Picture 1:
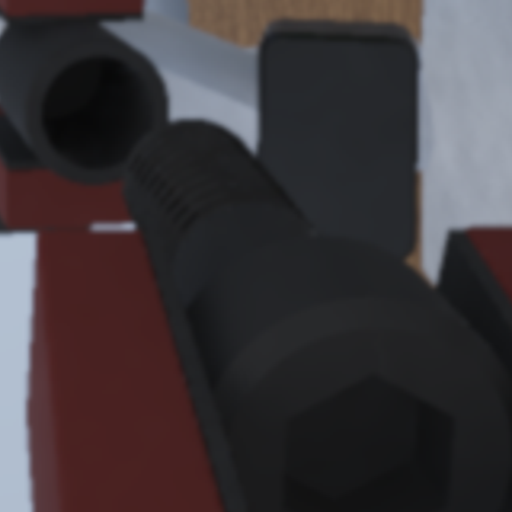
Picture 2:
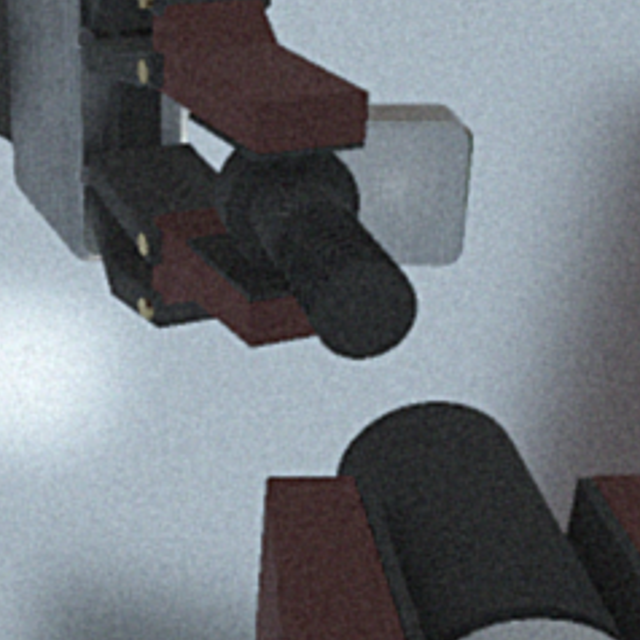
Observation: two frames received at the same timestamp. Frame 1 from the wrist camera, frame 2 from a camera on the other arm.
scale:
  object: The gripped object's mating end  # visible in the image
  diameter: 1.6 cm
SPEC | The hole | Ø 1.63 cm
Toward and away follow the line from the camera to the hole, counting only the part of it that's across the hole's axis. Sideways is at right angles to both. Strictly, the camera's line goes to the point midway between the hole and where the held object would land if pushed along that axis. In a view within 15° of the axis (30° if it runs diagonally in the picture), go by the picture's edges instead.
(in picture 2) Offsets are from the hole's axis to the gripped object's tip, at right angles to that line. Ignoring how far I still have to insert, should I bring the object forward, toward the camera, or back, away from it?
I should bring it back.
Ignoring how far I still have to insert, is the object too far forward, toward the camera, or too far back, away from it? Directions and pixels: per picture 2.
It's too far forward.
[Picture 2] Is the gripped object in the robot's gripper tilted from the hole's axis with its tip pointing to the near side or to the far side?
near side
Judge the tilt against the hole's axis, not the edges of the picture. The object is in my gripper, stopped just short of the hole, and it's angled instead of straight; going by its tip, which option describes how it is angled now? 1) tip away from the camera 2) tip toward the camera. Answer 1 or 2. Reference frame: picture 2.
2
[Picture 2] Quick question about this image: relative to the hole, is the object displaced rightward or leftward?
It's displaced rightward.
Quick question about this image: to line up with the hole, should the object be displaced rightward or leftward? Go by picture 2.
It should be displaced leftward.
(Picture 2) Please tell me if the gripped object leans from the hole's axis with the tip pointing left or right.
right
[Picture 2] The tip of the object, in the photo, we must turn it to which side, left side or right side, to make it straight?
left
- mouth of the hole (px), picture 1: (97, 112)
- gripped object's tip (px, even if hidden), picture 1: (188, 179)
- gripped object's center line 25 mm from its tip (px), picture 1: (249, 277)
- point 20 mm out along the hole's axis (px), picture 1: (136, 150)
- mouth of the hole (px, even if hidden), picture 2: (425, 475)
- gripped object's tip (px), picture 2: (367, 313)
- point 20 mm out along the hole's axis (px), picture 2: (385, 379)
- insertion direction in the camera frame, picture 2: [0.01, 0.40, -0.92]
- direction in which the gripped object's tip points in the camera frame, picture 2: [0.10, 0.33, -0.94]
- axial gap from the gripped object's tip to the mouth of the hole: 33.2 mm
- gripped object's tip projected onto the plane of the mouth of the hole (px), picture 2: (429, 458)
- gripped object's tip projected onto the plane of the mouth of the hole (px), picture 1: (114, 111)
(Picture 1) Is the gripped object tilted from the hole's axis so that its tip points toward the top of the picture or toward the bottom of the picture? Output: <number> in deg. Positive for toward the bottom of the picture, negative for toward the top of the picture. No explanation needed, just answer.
-5
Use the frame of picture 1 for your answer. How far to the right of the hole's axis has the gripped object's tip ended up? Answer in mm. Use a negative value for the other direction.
2.4
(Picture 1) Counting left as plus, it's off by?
-2.4 mm
